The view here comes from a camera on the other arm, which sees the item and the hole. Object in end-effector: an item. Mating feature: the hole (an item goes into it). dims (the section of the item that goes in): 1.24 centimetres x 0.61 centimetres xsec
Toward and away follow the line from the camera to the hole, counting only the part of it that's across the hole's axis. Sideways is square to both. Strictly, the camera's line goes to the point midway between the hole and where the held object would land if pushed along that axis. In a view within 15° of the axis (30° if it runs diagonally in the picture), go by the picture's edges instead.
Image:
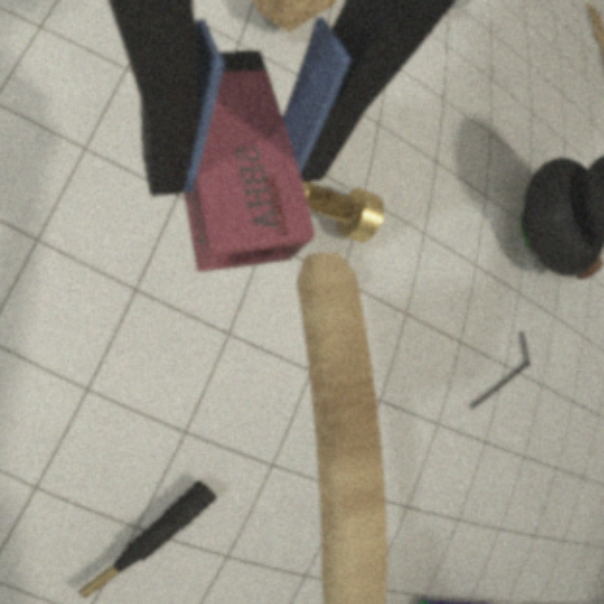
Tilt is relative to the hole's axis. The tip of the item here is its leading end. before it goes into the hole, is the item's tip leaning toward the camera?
no

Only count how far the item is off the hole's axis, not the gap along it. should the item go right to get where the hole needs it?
no

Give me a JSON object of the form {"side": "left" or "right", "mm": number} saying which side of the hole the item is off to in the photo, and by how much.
{"side": "right", "mm": 12}

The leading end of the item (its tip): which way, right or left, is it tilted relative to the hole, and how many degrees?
Right, 2°

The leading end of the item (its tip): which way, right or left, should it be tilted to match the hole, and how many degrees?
Left, 2°
